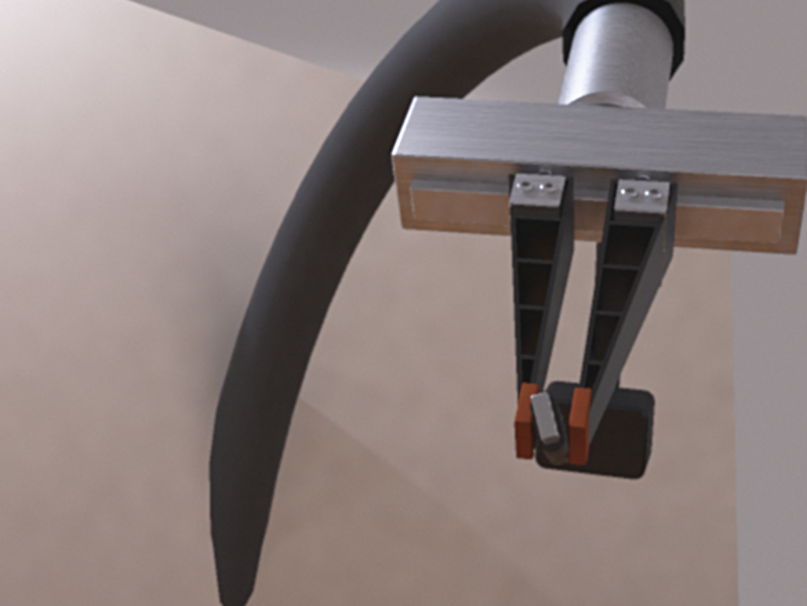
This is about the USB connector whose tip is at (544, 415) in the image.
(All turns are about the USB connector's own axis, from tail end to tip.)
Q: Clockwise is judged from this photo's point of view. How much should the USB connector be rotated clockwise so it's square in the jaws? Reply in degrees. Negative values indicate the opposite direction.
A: 20
